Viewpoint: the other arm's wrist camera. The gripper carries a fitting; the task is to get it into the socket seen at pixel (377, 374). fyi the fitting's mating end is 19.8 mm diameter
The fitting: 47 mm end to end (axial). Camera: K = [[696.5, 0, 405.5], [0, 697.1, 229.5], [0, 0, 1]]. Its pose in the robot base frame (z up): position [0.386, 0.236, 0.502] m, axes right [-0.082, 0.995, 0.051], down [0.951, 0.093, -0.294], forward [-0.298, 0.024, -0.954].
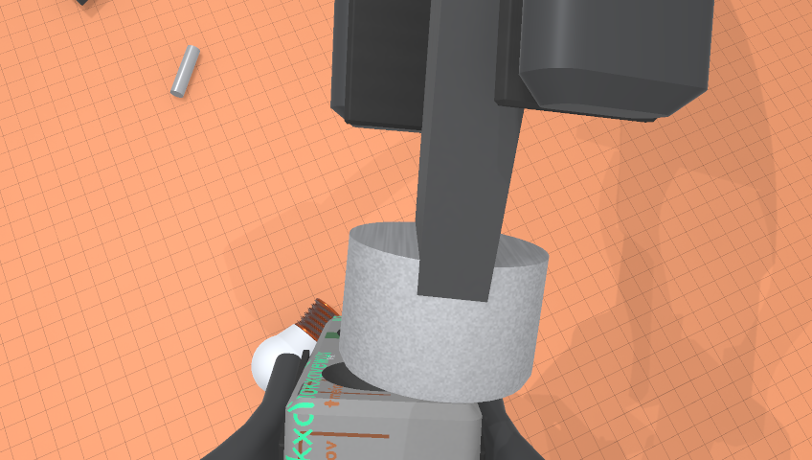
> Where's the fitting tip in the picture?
(434, 362)
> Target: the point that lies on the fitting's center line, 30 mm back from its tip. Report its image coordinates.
(469, 65)
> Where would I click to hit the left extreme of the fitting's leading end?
(343, 353)
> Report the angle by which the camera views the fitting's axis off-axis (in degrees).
69°
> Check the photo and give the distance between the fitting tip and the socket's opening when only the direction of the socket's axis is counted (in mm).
17.8 mm
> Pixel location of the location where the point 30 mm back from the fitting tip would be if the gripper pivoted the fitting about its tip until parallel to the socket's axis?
(449, 67)
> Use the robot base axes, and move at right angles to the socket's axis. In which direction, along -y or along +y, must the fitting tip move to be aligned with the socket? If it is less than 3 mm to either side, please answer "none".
-y
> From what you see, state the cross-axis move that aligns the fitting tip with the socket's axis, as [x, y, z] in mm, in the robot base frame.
[-20.6, -6.4, -53.7]
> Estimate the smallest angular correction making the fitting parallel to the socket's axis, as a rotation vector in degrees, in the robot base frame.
[2, -7, 3]
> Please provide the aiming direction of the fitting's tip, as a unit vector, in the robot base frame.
[0.88, -0.01, -0.47]
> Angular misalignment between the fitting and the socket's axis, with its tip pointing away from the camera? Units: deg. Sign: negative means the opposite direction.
7
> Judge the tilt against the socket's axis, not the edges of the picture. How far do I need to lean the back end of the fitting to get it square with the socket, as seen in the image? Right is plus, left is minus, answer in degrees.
-3°
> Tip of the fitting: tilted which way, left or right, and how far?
3° to the left
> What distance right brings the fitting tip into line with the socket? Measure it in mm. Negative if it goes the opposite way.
-7.4
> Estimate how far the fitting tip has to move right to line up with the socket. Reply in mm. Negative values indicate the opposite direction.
-7.4
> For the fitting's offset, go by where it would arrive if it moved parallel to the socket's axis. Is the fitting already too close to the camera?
Yes
